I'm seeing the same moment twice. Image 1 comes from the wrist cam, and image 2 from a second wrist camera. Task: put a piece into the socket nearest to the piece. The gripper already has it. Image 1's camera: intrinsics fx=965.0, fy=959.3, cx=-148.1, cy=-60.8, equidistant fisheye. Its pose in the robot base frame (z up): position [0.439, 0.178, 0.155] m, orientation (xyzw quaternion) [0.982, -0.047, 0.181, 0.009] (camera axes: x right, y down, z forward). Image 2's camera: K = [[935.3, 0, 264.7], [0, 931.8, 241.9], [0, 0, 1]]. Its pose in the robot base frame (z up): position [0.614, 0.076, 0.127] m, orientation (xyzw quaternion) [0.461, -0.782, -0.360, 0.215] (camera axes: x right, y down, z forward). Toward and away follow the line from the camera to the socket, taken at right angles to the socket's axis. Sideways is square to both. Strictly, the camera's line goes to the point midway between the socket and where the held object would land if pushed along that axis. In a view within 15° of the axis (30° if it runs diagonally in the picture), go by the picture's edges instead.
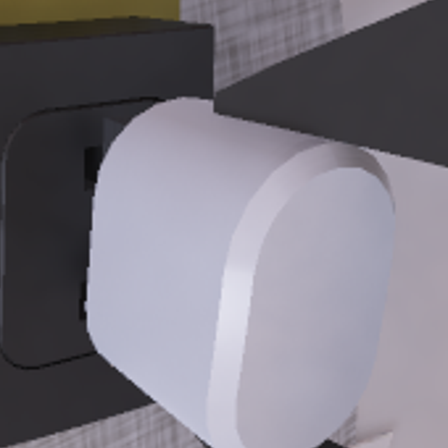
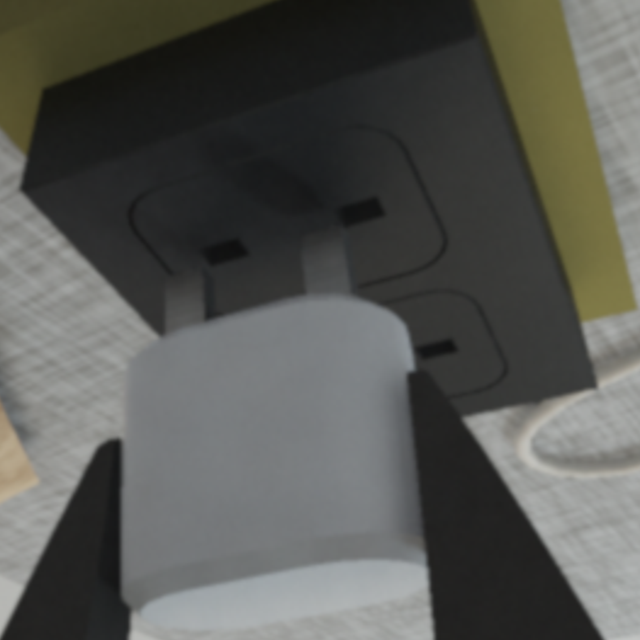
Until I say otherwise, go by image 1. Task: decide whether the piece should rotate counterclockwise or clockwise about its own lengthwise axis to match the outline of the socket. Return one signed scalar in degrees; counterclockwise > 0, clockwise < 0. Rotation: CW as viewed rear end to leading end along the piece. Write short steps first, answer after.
Across its leading end, its midline runs from x=102, y=290 to x=114, y=116
Matched to the socket, that would run from x=104, y=289 to x=113, y=116
So it's rolled about 1° clockwise
=> 1

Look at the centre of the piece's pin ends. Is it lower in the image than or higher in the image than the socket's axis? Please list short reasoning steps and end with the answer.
Leading end at x=109, y=205, socket at x=94, y=234
Gap along the axis ≈ 2.9 mm
Pushed straight in, it lands at x=98, y=201
Its miss has a component of 32.7 px up in the image
Scale that way ≈ 6.39 px/mm
Offset = 32.7 / 6.39 = 5.1 mm
=> Higher

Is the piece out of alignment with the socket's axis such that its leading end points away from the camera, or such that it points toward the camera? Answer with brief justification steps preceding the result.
If it were straight, the piece would be seen about 39° from end-on
It's seen about 34° from end-on
Its rear end leans 39 - 34 = 5° toward the camera, so its leading end points away from the camera
=> Away
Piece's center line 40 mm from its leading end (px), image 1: x=269, y=294
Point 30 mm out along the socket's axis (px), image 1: x=222, y=291
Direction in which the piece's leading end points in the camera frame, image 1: [-0.24, -0.03, 0.97]
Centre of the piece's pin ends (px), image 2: x=255, y=255
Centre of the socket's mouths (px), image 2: x=290, y=233
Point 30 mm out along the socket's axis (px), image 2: x=294, y=408
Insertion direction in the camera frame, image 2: [0.00, -0.76, 0.65]
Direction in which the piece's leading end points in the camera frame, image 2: [-0.08, -0.82, 0.57]
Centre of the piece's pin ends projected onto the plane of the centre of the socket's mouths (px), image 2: x=255, y=240

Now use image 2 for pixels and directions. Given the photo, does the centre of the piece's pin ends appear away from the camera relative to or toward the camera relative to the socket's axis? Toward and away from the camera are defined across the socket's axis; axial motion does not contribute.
Away

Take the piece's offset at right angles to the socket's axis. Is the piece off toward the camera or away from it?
away
